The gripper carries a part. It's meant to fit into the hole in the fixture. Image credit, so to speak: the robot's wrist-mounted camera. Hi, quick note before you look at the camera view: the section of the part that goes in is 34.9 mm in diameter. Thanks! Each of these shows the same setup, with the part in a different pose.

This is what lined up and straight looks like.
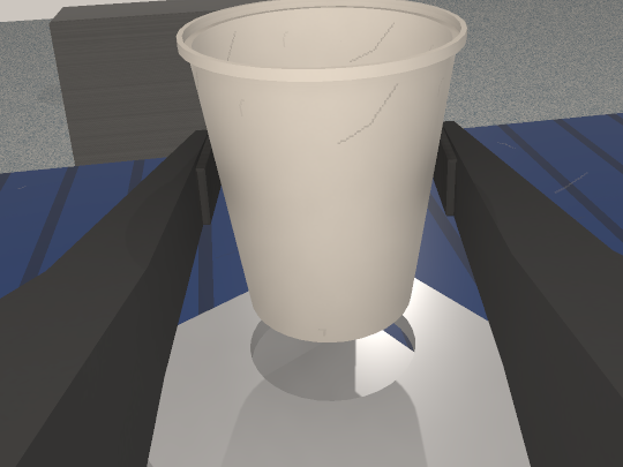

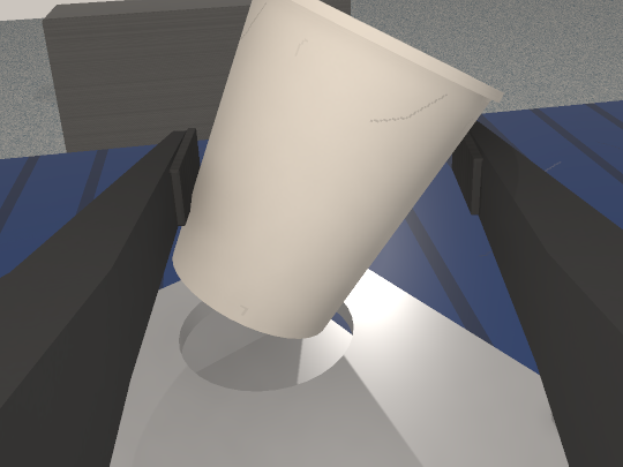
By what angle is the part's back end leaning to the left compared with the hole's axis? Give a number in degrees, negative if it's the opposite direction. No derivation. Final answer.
-30

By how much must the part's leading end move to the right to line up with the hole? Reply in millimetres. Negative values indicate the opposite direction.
2.6

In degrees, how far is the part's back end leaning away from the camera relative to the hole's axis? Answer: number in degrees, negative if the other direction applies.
8

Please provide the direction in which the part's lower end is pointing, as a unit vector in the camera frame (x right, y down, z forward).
[-0.44, 0.88, 0.15]

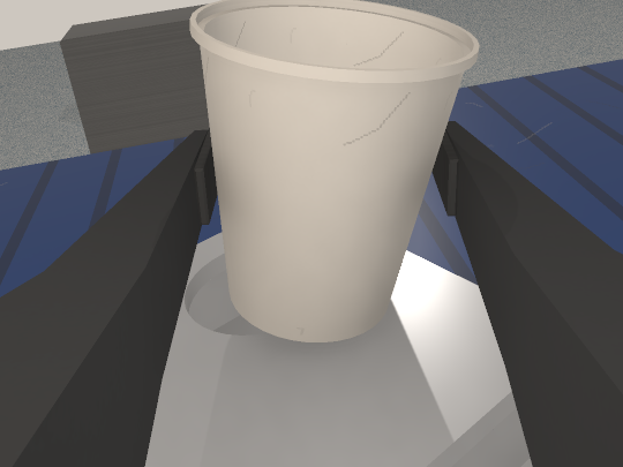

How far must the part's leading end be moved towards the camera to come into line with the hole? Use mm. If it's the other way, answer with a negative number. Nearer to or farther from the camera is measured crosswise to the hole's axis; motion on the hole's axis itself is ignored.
-11.8

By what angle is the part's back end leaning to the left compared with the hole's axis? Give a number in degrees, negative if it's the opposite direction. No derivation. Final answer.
-12

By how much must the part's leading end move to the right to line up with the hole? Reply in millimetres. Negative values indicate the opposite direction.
-10.0

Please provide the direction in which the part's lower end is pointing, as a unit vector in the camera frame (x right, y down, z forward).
[-0.09, 0.93, 0.37]

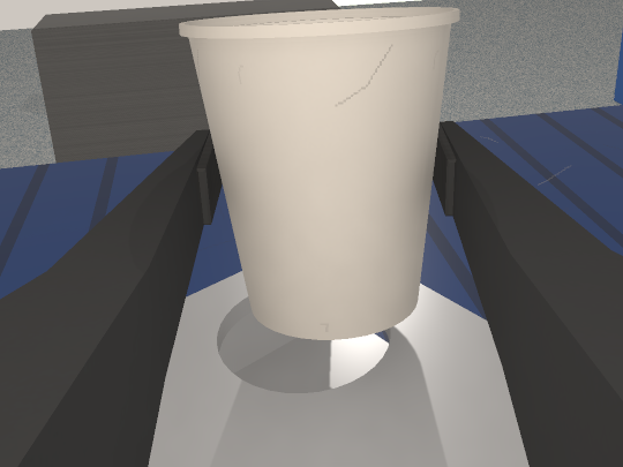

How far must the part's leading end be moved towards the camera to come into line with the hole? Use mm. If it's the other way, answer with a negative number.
-0.3

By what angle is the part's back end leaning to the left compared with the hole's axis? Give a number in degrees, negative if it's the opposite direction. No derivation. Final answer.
1

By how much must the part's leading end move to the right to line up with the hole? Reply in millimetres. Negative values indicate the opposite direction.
-6.8

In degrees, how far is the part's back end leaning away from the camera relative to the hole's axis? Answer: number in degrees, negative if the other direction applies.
10

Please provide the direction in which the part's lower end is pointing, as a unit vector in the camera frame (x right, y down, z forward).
[0.05, 0.98, 0.19]

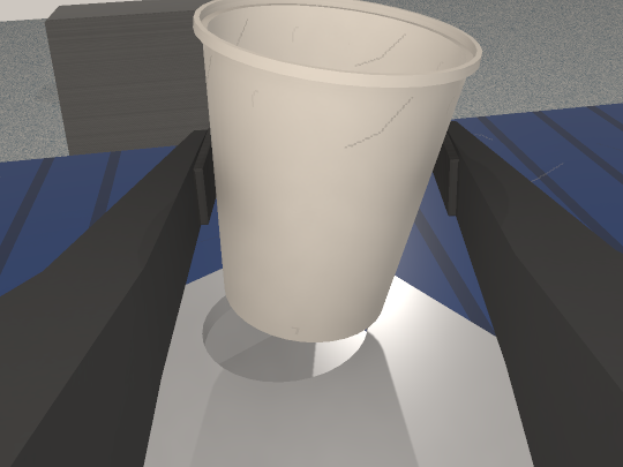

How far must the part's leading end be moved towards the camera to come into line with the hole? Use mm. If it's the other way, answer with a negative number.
-1.2

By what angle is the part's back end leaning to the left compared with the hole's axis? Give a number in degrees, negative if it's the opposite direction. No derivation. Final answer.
-9

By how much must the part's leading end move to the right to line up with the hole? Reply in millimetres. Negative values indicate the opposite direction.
-4.7

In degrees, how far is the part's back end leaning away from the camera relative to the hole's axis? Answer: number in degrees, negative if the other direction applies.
-1

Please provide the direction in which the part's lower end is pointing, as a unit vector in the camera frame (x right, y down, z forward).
[-0.12, 0.92, 0.37]

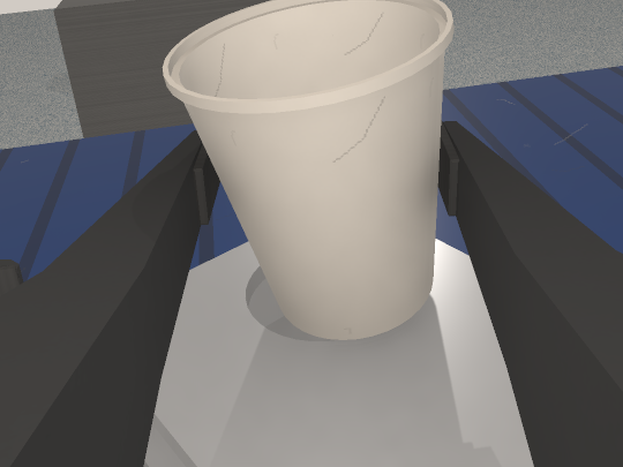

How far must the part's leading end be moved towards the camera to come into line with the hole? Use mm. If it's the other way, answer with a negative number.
-2.8

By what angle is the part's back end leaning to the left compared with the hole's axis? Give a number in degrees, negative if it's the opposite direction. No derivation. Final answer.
6

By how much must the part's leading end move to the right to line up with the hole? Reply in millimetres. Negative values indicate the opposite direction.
-6.3

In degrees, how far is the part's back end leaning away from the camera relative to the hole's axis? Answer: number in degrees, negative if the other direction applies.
-4

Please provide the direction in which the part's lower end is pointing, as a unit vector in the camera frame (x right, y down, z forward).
[0.17, 0.87, 0.45]
